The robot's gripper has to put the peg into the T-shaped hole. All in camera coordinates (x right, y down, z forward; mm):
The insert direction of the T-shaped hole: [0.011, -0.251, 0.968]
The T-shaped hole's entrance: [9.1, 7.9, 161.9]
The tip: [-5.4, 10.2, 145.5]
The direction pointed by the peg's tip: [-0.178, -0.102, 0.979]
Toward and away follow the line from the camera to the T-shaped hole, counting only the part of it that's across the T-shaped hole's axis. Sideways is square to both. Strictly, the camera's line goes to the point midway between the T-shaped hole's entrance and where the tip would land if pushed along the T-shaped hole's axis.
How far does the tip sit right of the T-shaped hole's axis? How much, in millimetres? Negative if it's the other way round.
-14
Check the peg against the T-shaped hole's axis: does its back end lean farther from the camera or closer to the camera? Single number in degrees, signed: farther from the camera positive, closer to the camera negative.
-9
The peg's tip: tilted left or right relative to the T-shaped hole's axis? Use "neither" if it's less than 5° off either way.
Left
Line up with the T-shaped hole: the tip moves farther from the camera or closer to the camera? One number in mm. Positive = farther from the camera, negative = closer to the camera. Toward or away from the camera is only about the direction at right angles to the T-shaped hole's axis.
2
